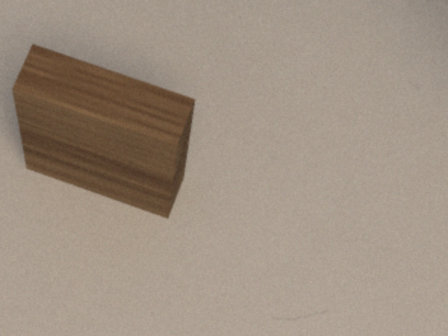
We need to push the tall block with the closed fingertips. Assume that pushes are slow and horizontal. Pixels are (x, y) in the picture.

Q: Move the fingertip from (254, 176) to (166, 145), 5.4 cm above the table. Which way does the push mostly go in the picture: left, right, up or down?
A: left

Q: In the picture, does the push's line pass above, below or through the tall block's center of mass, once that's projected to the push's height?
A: Through it

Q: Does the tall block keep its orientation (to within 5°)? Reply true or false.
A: true
